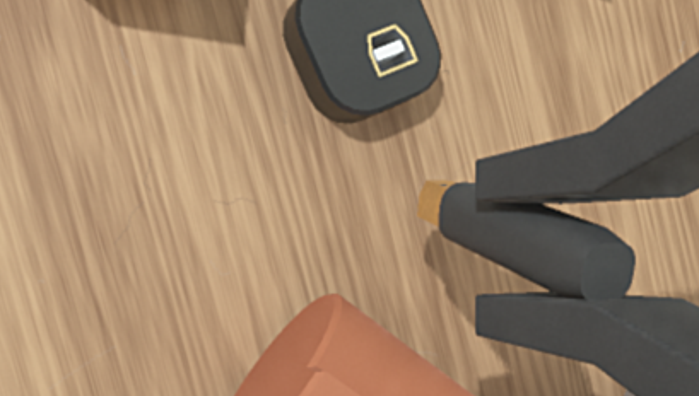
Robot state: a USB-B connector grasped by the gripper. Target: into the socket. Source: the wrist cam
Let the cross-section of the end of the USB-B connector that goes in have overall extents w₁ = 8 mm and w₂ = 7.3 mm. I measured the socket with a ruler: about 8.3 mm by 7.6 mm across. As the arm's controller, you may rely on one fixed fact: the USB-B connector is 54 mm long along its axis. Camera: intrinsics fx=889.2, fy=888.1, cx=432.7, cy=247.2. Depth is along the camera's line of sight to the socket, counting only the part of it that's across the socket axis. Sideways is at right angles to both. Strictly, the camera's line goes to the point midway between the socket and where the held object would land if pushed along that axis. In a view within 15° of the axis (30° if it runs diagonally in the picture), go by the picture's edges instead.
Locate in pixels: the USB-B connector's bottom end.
(436, 198)
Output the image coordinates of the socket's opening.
(390, 49)
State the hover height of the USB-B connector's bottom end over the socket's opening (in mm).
11 mm
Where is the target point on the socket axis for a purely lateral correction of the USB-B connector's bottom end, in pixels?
(407, 37)
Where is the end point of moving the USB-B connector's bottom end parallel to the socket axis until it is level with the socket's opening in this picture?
(417, 201)
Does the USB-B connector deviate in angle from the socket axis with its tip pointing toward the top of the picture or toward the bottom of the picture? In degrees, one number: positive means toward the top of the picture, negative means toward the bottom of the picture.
17
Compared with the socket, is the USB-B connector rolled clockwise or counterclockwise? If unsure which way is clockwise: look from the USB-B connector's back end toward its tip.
clockwise
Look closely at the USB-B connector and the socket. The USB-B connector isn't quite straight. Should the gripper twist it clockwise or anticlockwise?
anticlockwise
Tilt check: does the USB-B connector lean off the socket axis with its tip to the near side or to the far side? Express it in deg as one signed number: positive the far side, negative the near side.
-1
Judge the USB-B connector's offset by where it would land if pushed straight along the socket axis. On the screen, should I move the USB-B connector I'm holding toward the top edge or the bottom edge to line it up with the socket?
top
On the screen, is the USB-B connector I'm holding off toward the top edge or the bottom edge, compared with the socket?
bottom
